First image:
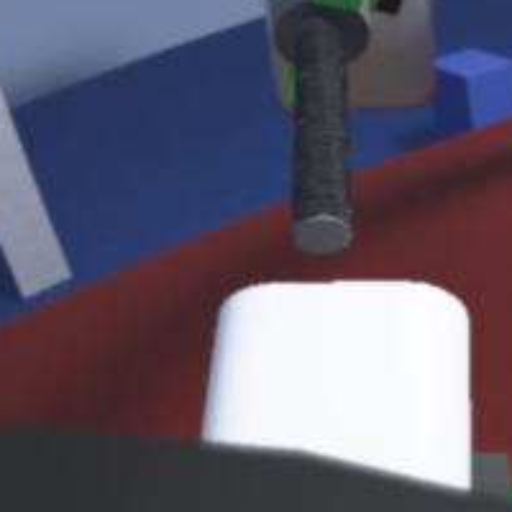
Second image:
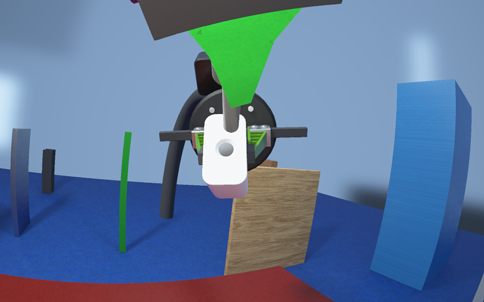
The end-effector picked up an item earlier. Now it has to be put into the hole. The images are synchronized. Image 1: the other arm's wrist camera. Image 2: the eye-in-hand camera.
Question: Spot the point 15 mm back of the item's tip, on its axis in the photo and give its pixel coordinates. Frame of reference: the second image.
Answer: (231, 109)
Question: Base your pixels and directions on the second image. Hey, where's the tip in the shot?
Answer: (231, 126)
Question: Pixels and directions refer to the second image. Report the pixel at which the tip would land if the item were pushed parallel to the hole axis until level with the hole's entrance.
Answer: (234, 144)
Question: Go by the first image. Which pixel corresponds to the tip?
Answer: (322, 237)
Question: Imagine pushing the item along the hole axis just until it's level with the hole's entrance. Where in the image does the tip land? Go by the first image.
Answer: (308, 391)
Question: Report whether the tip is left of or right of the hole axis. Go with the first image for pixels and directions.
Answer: left
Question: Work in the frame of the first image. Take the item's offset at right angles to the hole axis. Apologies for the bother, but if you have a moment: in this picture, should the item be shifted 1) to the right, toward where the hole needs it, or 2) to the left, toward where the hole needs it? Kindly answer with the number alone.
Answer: 1
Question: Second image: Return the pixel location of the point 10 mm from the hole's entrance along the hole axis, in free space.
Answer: (224, 141)
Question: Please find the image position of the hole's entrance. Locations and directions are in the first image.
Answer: (350, 400)
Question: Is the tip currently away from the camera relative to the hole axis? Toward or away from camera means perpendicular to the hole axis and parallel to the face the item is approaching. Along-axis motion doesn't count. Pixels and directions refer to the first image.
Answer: no
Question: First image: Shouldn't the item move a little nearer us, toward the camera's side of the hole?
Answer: No
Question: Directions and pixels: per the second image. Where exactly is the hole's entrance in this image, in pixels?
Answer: (225, 148)
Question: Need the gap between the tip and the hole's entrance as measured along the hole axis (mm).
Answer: 23.0 mm
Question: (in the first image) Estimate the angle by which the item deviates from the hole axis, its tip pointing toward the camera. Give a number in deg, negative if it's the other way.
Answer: -2.9
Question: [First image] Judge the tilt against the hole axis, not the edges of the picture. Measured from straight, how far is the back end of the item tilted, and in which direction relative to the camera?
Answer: 2.9°, toward the camera
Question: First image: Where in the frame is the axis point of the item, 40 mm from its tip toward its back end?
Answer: (321, 33)
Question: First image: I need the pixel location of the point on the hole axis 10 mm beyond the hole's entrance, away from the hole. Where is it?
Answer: (354, 330)
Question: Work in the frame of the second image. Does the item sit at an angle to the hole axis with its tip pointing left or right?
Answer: left
